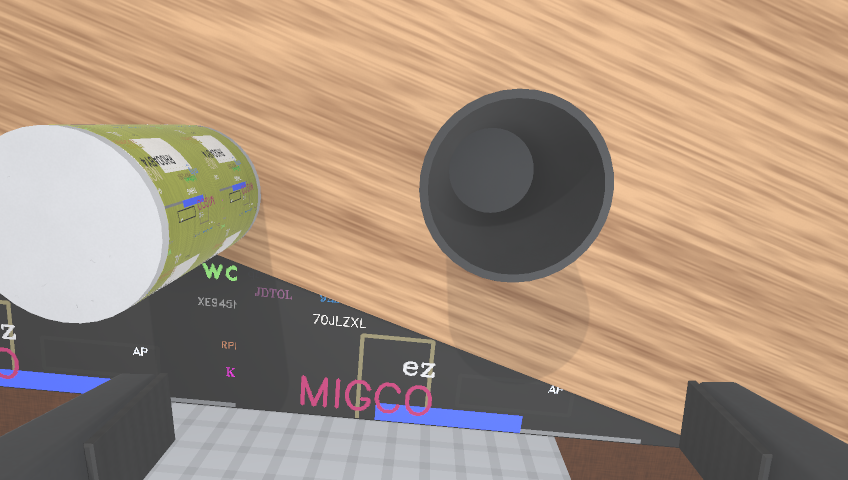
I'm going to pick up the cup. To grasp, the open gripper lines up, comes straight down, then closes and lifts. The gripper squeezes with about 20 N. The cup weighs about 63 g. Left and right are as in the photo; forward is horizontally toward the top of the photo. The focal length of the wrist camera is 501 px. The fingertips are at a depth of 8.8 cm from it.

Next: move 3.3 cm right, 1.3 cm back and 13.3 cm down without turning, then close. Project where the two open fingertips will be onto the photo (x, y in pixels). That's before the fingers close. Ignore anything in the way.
(401, 267) and (606, 270)

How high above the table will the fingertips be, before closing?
7.6 cm

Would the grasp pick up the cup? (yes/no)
no
